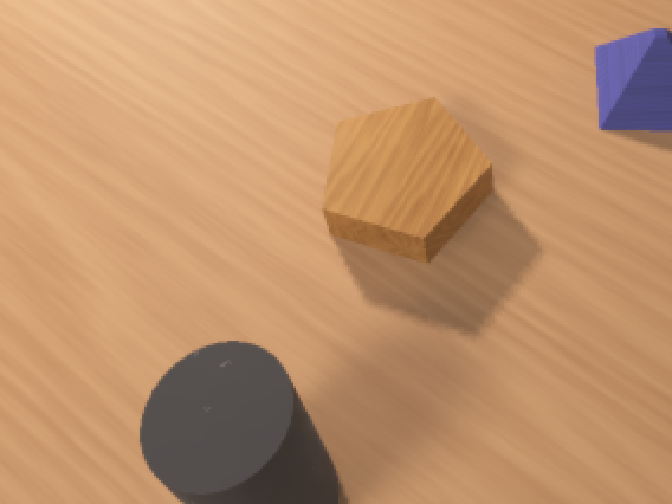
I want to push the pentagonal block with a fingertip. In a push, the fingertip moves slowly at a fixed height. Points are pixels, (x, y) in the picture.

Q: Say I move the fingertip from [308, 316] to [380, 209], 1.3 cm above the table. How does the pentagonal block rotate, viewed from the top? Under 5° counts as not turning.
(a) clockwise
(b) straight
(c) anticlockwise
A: b

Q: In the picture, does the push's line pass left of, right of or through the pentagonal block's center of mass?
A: Through it

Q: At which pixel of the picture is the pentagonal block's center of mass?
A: [404, 177]
